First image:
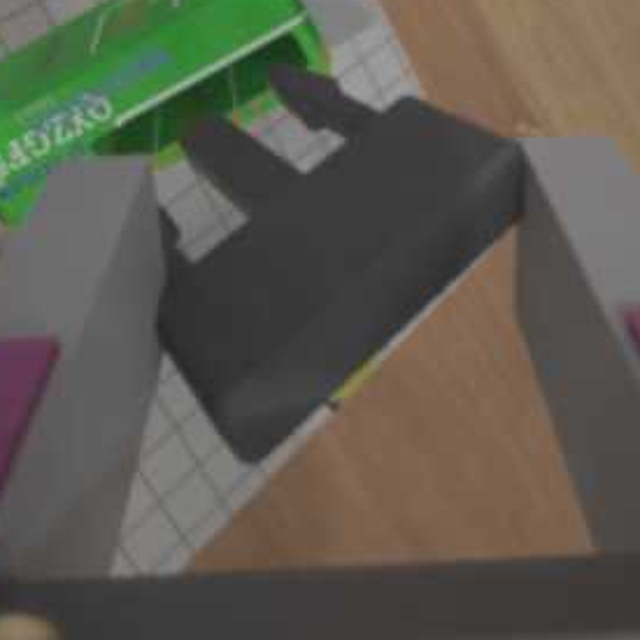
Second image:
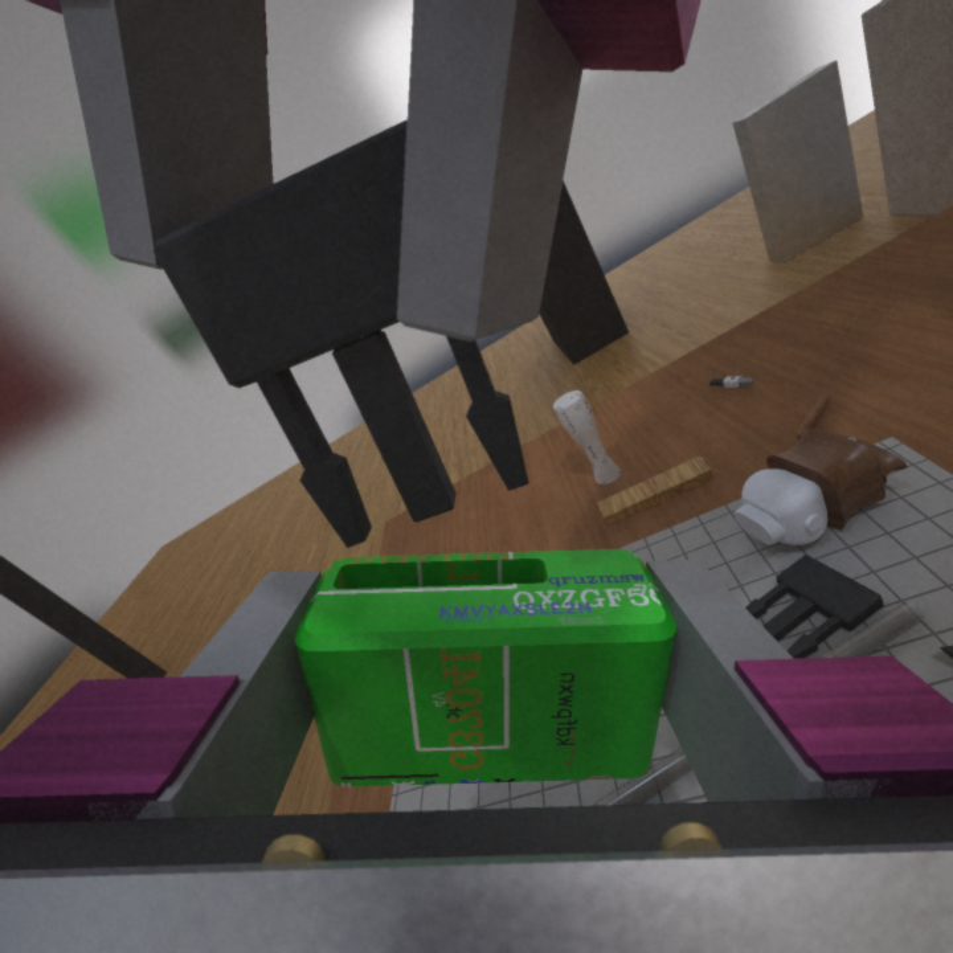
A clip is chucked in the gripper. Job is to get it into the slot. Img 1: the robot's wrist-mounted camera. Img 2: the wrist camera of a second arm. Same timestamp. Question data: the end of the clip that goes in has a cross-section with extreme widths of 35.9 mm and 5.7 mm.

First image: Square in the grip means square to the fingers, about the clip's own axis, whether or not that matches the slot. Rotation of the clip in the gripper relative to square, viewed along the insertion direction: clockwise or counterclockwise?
Counterclockwise
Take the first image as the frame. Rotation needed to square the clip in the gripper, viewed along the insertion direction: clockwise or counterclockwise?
Clockwise
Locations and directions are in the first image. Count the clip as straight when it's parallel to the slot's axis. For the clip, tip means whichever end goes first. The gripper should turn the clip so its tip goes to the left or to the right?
So the tip goes to the right.
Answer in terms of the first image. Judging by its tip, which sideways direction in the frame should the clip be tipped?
Right
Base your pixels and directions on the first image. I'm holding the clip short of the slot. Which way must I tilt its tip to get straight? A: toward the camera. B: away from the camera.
A
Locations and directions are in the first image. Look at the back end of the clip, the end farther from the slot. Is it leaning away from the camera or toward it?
Toward it
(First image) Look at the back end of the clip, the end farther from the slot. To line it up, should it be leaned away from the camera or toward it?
Away
